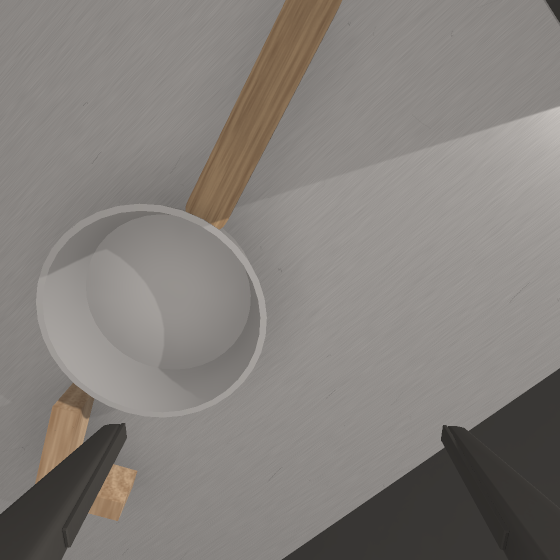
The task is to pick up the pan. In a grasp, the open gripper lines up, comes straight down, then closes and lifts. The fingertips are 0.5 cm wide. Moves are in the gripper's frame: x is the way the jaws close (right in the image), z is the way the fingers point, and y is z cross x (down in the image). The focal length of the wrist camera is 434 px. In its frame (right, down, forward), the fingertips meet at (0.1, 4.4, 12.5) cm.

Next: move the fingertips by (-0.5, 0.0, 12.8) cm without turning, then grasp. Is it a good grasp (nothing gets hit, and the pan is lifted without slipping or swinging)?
No

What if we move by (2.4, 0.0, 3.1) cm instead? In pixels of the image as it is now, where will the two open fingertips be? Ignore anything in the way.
(222, 375) and (476, 377)

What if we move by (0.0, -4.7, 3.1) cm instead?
(144, 248) and (424, 250)

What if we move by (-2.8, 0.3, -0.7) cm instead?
(17, 456) and (349, 458)

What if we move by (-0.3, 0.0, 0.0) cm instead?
(117, 430) and (432, 432)

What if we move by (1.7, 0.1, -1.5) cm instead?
(174, 471) and (530, 473)

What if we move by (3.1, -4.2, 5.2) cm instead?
(244, 248) and (487, 250)

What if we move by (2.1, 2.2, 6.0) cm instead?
(226, 386) and (434, 387)
